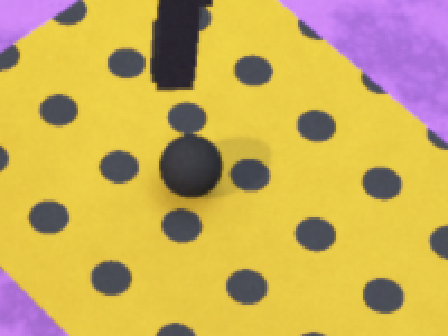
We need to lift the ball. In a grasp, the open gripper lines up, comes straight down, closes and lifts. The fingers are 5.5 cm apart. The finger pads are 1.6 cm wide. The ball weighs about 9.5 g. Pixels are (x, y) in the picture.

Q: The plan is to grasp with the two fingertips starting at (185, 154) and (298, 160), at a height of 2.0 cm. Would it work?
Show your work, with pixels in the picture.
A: Way in: a finger hits the ball at (185, 148).
Answer: No.
